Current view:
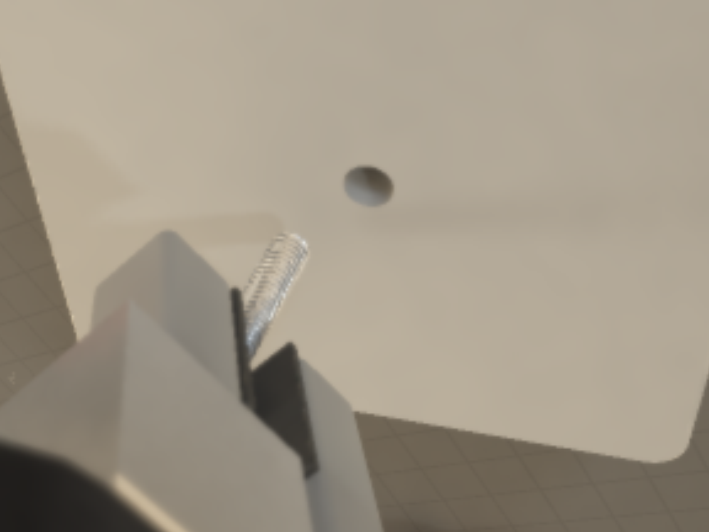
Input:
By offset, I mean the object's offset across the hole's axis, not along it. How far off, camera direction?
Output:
10.8 mm too far from the camera.
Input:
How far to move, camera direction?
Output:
10.8 mm toward the camera.
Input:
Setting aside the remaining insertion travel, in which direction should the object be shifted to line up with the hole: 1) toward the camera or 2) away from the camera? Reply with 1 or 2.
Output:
1
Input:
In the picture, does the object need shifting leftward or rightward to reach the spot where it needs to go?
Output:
It needs shifting rightward.
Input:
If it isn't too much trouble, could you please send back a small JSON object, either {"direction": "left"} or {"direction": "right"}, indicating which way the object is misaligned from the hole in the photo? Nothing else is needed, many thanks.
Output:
{"direction": "left"}
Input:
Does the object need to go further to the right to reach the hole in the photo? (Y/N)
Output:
Y
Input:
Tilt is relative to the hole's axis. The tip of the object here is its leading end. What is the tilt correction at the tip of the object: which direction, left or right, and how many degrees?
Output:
Left, 5°
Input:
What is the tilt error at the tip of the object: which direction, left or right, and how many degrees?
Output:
Right, 5°
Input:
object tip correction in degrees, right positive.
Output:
-5
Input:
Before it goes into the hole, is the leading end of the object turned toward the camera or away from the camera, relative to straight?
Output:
away
